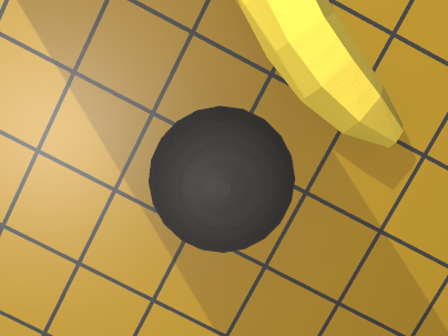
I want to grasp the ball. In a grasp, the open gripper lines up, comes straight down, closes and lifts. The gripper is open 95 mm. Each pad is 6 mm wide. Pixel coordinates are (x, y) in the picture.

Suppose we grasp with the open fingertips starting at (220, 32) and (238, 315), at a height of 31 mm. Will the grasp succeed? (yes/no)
yes
